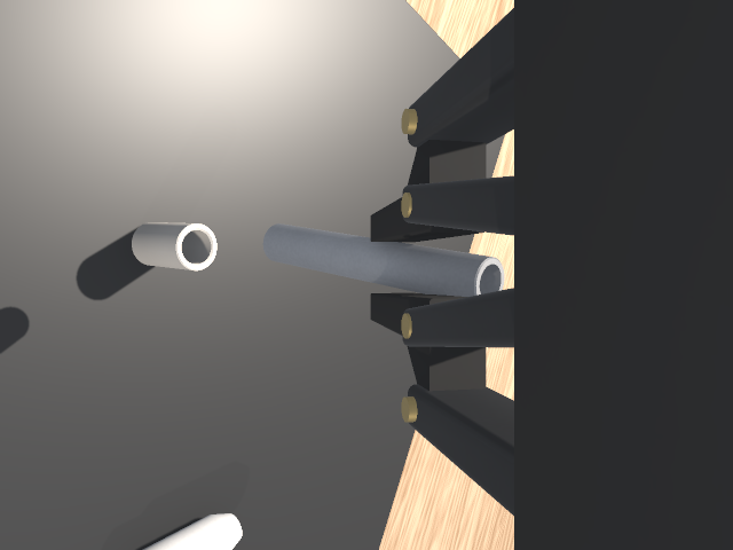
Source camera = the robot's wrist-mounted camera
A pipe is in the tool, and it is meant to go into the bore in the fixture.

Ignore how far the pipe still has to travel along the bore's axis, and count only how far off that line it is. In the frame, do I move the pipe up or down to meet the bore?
down
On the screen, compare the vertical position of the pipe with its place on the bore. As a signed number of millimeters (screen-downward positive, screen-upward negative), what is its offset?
-2.8 mm
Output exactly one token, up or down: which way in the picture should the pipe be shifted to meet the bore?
down
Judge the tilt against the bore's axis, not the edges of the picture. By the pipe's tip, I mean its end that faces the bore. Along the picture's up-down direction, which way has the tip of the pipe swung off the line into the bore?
Upward
